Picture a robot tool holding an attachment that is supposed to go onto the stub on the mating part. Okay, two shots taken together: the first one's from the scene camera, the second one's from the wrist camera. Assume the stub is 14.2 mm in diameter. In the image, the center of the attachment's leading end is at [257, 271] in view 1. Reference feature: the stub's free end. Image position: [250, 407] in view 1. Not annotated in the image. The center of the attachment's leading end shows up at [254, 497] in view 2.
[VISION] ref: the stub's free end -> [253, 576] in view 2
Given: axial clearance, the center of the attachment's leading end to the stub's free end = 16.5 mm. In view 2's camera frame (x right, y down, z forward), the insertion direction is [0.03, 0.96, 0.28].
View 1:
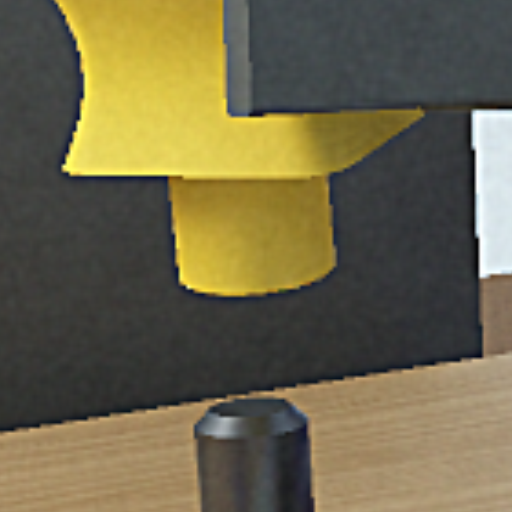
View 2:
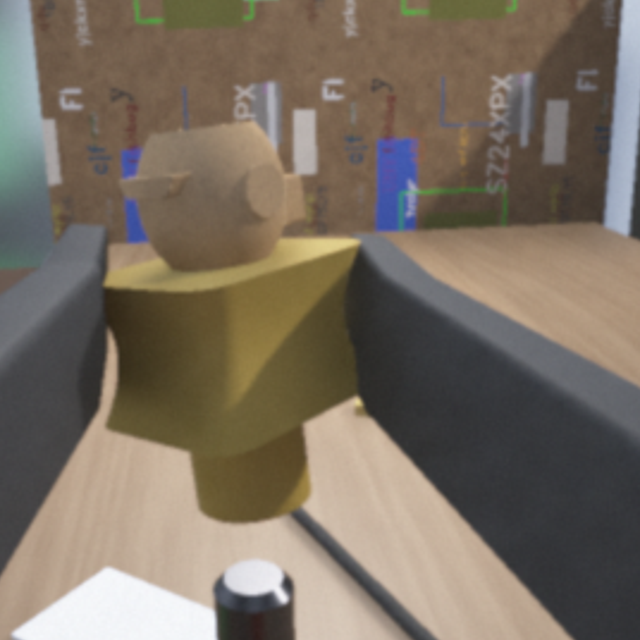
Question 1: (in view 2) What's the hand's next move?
Tilt the attachment's top 6° to the right and 4° nearer to the camera, pivoting on its leading end. Move the attachment 0.8 mm to the left and 2.4 mm further from the camera. Then push it straight on.
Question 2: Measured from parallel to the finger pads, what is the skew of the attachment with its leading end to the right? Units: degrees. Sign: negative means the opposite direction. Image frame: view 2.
10
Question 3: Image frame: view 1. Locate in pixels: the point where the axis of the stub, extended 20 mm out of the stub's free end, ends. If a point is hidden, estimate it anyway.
[239, 246]
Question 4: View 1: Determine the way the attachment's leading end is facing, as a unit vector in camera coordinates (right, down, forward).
[0.13, 0.93, 0.35]
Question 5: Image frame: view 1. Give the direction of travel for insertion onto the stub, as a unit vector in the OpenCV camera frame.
[0.09, 0.97, 0.24]
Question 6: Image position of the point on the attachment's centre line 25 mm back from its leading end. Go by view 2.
[234, 351]
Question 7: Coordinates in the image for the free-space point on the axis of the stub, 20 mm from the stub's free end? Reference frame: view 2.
[249, 471]
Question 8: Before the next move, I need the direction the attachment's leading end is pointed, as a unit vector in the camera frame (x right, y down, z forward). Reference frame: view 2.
[0.13, 0.97, 0.22]
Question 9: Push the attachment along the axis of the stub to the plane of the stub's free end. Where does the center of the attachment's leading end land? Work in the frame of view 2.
[258, 584]
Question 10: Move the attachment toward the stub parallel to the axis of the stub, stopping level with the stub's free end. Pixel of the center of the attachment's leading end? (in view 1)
[266, 403]
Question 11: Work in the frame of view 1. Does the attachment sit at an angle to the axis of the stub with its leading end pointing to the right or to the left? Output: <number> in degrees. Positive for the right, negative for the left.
2
